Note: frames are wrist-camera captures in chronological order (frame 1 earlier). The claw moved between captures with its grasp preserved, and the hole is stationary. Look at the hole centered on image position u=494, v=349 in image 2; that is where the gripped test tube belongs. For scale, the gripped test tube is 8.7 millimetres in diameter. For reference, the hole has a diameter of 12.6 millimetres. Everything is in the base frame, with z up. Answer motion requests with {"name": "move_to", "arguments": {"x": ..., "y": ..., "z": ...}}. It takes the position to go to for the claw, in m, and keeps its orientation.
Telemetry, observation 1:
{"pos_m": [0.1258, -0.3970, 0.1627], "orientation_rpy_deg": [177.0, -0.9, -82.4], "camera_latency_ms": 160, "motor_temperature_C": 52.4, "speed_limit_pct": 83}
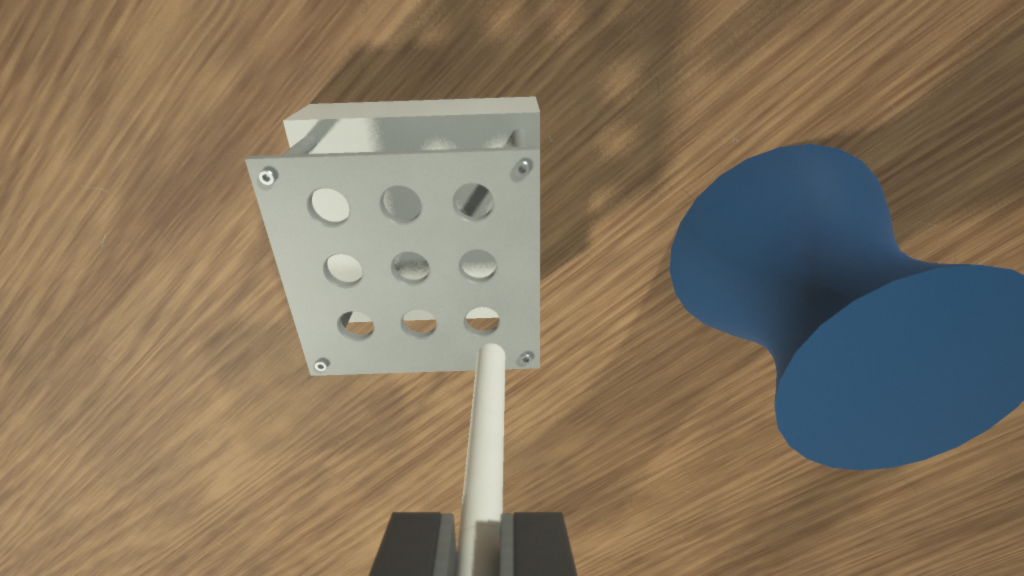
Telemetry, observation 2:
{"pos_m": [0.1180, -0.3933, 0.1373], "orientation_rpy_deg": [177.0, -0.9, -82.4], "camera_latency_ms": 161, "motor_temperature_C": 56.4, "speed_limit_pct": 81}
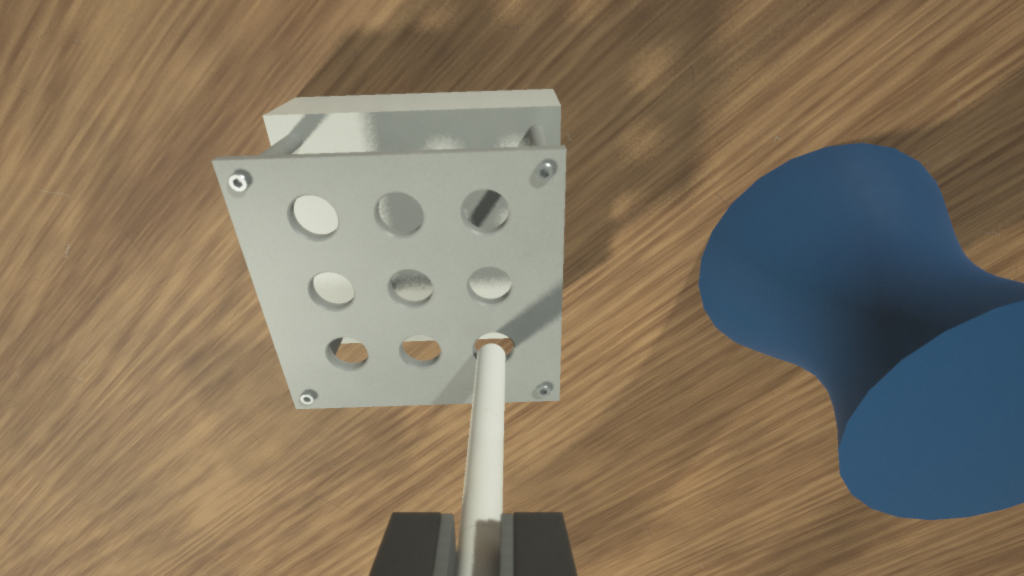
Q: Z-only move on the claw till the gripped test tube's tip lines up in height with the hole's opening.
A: {"name": "move_to", "arguments": {"x": 0.1180, "y": -0.3933, "z": 0.1352}}
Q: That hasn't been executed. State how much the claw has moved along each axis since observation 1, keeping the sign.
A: [-0.0078, 0.0037, -0.0254]
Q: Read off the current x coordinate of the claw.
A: 0.1180 m
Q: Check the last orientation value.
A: [177.0, -0.9, -82.4]
